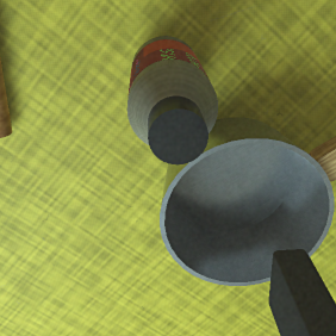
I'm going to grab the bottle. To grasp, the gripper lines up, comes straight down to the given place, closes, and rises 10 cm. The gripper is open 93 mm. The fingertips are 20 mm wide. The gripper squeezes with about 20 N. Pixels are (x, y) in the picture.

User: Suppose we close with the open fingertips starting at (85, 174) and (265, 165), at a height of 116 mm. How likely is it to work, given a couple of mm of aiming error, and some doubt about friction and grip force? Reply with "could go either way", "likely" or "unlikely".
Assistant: unlikely
